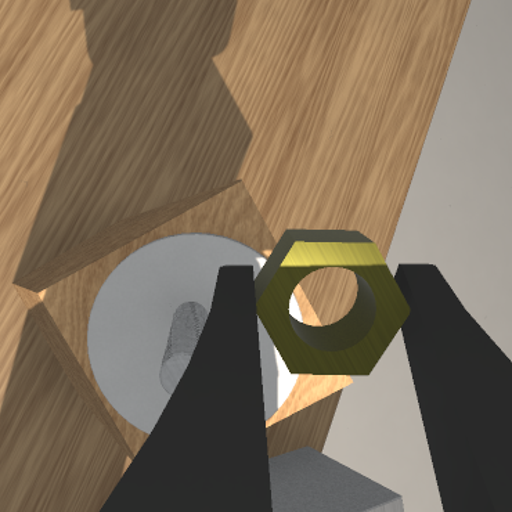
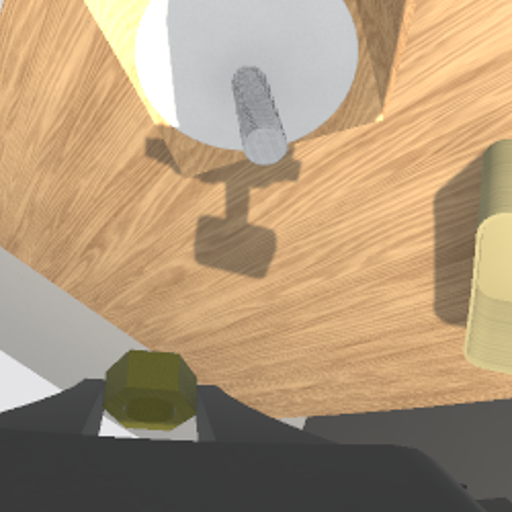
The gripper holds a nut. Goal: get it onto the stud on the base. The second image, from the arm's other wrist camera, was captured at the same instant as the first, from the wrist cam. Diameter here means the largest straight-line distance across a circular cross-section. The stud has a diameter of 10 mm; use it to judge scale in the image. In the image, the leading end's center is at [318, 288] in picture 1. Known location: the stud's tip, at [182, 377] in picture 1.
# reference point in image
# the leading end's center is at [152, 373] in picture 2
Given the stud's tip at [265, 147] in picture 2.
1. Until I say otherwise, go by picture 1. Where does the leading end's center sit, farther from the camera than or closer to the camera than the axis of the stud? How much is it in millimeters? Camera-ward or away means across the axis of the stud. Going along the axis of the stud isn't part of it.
closer, 28.4 mm
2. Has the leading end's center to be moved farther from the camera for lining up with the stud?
yes
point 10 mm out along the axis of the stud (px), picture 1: [179, 399]
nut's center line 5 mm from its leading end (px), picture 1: [326, 300]
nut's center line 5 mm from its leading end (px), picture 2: [150, 395]
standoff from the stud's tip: 39.4 mm
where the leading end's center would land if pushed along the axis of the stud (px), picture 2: [159, 241]
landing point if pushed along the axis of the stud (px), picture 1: [283, 235]
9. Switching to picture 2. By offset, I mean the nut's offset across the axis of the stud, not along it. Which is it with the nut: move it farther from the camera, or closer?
Move it closer to the camera, 26.4 mm.
